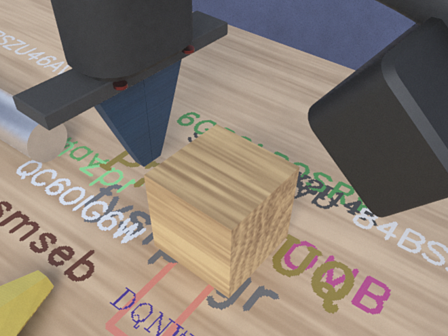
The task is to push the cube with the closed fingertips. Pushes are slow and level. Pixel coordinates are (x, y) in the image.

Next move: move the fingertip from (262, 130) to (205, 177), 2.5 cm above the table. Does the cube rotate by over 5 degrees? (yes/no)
yes
